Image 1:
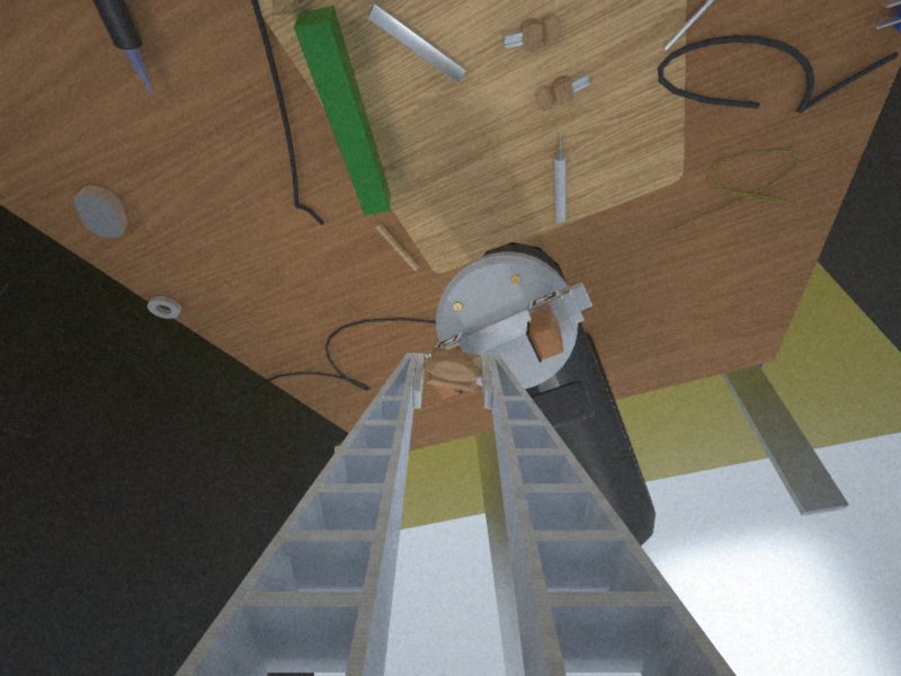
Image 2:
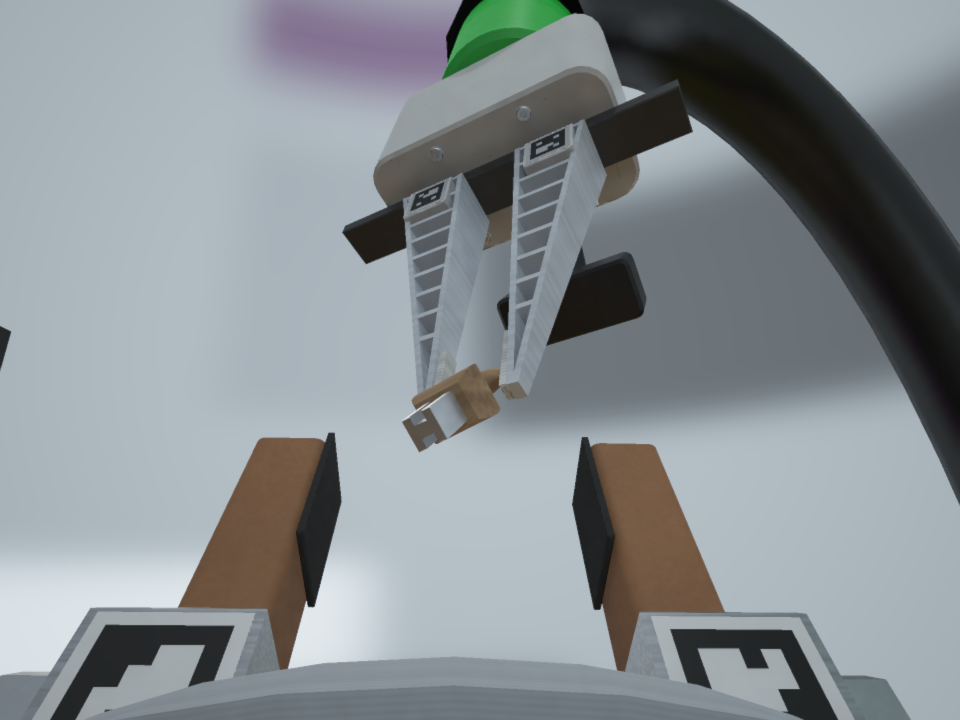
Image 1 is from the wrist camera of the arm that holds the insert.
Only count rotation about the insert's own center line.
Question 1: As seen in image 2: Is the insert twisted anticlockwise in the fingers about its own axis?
yes

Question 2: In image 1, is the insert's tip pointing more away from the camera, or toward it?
away
